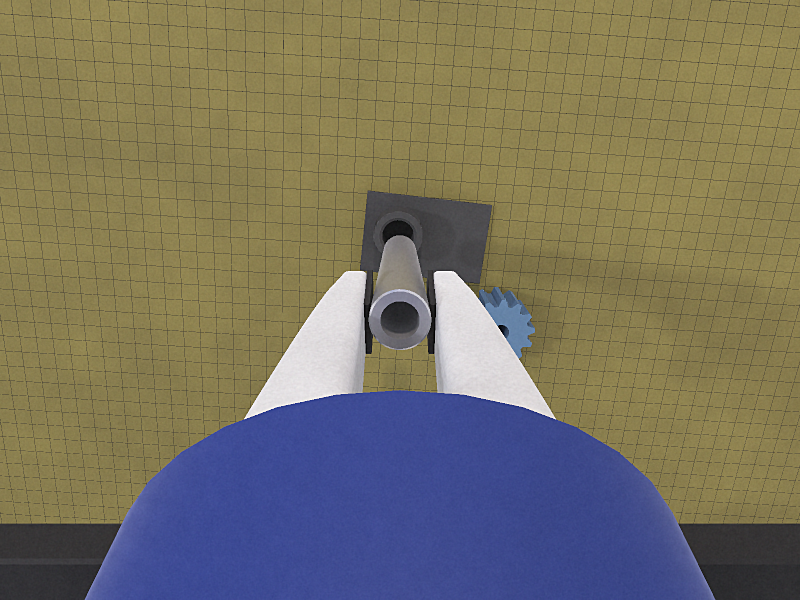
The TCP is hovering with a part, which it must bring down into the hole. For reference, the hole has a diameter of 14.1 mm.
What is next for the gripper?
Swing the part's back end 5 deg down in the image, pivoting on its leading end. Move the part 1 mm left and 3 mm up in the image. Then slide it straight in.
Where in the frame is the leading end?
(399, 251)
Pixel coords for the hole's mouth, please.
(398, 236)
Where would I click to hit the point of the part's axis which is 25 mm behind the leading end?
(399, 260)
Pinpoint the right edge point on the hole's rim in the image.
(414, 236)
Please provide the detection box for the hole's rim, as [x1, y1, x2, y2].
[382, 220, 414, 252]
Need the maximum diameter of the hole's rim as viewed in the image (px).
32 px
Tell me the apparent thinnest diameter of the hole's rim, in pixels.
31 px
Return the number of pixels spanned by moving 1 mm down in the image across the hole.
2.2
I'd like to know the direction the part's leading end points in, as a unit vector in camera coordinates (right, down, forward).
[0.00, -0.21, 0.98]
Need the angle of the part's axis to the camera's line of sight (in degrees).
7 deg
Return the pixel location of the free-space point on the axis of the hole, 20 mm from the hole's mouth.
(398, 245)
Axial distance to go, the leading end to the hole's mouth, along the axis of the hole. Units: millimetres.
Can't tell exactly when looking along the axis: probably 6 to 33 mm. A look from the side would help.
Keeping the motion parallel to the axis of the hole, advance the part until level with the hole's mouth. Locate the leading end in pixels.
(399, 242)
